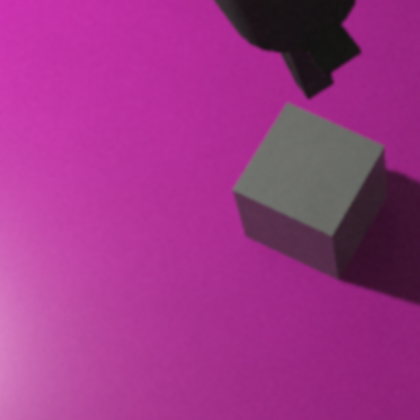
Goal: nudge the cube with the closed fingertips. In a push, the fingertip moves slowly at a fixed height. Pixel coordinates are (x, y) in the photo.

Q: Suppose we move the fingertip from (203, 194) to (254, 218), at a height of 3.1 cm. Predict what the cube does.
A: It slides, and turns counterclockwise by about 20° (seen from above).
